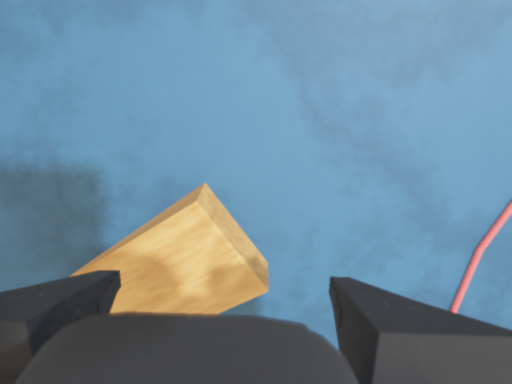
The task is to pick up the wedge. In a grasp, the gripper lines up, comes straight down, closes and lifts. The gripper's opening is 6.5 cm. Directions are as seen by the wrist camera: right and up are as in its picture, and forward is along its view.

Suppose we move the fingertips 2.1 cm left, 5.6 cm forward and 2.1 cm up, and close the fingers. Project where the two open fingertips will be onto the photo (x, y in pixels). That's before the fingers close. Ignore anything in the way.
(114, 205) and (259, 209)

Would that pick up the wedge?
No

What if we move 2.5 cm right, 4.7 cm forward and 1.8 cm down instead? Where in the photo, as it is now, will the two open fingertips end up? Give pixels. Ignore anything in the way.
(216, 296) and (369, 301)

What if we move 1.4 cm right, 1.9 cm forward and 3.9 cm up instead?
(176, 157) and (357, 162)

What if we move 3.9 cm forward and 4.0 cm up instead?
(152, 160) and (312, 164)

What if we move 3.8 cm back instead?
(63, 314) and (360, 323)

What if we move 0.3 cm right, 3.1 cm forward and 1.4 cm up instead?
(155, 225) and (323, 230)
